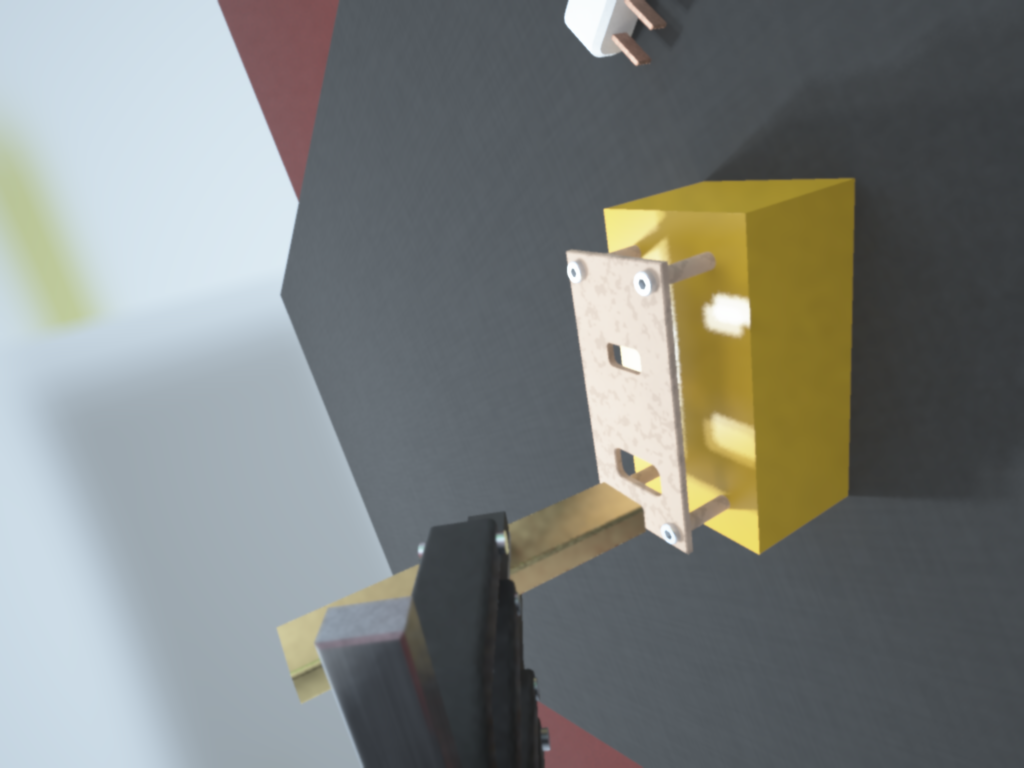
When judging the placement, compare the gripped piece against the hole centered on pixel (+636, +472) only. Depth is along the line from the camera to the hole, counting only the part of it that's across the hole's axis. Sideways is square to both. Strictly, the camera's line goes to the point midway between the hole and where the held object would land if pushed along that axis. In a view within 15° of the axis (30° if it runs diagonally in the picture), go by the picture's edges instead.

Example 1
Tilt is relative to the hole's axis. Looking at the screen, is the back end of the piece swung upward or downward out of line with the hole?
upward

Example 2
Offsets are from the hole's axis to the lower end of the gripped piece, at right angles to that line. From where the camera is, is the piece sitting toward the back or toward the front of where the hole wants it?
front

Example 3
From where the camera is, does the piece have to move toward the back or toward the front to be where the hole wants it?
back

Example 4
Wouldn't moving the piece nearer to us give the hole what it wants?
No

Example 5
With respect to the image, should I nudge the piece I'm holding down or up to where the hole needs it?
up

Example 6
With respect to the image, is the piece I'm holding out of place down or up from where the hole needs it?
down

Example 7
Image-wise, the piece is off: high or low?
Low
